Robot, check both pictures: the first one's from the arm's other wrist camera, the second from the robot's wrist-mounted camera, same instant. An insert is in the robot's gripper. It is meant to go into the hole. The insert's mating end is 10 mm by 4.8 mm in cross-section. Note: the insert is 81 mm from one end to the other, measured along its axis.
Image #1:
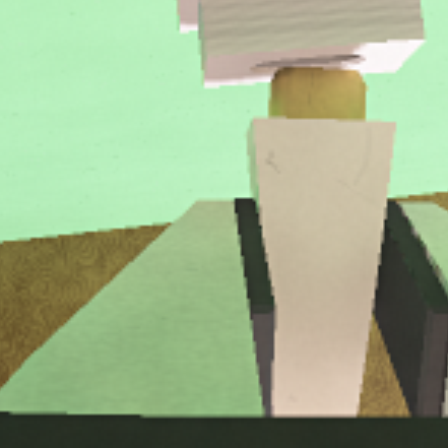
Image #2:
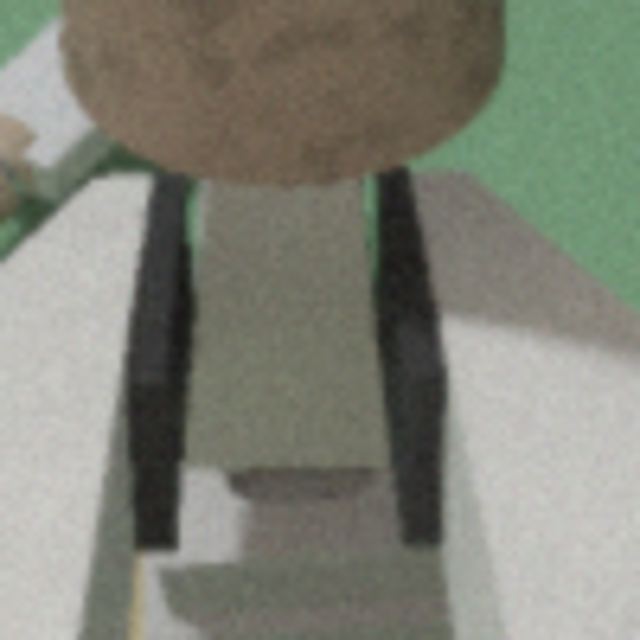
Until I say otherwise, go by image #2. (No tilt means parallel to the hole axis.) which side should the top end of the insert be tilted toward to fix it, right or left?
left
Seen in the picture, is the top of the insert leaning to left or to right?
right
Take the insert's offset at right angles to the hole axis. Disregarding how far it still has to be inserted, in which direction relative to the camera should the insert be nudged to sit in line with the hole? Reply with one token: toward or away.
toward
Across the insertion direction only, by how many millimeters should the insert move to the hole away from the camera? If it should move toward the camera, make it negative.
-1.3 mm
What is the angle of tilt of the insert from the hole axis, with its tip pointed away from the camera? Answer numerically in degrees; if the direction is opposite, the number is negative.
0
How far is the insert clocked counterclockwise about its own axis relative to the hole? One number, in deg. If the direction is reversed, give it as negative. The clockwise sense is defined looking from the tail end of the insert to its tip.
0
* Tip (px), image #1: (318, 71)
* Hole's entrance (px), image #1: (308, 64)
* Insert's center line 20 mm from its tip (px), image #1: (315, 267)
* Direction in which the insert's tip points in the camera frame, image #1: [0.03, -1.00, 0.05]
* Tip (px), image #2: (284, 446)
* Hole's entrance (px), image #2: (300, 462)
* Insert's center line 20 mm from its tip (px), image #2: (283, 260)
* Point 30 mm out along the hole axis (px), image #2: (244, 177)
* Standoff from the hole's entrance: 0.6 mm
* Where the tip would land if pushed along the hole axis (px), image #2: (285, 450)
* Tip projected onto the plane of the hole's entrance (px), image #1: (317, 65)
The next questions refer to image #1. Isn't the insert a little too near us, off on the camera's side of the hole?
No
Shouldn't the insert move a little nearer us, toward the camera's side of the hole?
Yes
